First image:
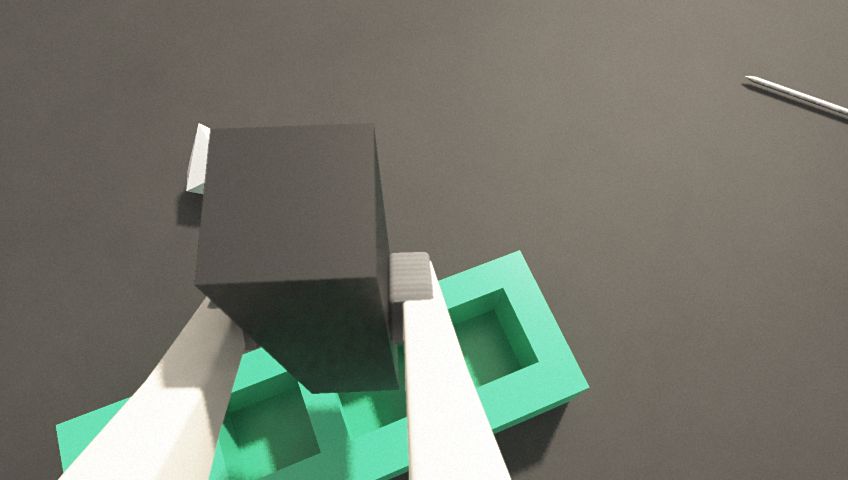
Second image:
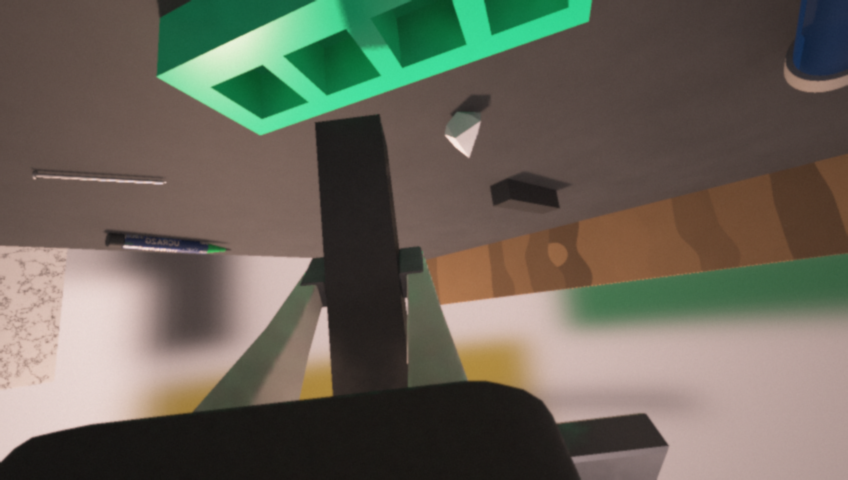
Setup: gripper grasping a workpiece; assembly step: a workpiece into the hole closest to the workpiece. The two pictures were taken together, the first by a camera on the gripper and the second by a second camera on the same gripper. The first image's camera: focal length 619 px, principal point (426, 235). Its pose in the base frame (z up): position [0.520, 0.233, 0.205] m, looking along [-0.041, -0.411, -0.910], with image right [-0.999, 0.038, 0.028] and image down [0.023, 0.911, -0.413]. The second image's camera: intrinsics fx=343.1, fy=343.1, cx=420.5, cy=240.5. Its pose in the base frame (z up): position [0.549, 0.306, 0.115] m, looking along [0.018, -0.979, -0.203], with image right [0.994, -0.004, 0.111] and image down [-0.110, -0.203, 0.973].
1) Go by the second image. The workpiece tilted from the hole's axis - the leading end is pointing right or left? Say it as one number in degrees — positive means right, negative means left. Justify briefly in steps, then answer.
Leading end at (354, 135)
50 mm back along its center line: (367, 273)
If it were straight, that would be at (365, 274)
The difference has a component of 2.1 px right
At about 3.12 px/mm, that's 2.1 / 3.12 = 0.7 mm
Its tail end leans asin(0.7 / 50) = 1° that way, so its leading end points left
Answer: -1
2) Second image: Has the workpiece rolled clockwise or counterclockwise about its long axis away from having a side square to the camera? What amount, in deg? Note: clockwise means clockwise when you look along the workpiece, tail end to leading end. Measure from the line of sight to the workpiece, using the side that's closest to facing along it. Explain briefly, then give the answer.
Across its leading end, its midline runs from (324, 139) to (383, 131)
Square to the camera, that would run from (323, 136) to (383, 134)
So it's rolled about 9° counterclockwise
Answer: Counterclockwise, 9°
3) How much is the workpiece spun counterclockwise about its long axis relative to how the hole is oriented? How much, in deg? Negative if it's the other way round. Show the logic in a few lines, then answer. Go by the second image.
Across its leading end, its midline runs from (324, 139) to (383, 131)
Matched to the hole, that would run from (328, 143) to (380, 126)
So it's rolled about 19° clockwise
Answer: -19
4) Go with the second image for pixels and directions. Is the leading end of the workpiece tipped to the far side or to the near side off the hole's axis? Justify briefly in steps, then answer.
If it were straight, the workpiece would be seen about 61° from end-on
It's seen about 59° from end-on
Its tail end leans 61 - 59 = 2° to the near side, so its leading end points to the far side
Answer: Far side
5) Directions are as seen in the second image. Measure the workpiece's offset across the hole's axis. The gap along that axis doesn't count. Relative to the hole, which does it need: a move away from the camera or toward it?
toward
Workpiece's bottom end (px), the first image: (355, 348)
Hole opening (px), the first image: (377, 381)
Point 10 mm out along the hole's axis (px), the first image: (375, 374)
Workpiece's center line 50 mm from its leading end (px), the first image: (328, 288)
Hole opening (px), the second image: (335, 66)
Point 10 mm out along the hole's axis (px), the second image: (336, 90)
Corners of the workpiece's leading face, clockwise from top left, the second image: (314, 122), (379, 113), (387, 146), (332, 153)
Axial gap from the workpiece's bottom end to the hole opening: 26.2 mm
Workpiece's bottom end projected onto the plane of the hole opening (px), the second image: (349, 71)
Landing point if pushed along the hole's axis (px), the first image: (362, 371)
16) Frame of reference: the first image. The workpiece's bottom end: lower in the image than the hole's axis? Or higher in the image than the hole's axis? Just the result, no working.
Higher
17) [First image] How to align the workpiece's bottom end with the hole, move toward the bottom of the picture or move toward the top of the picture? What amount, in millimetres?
Down, 2.9 mm
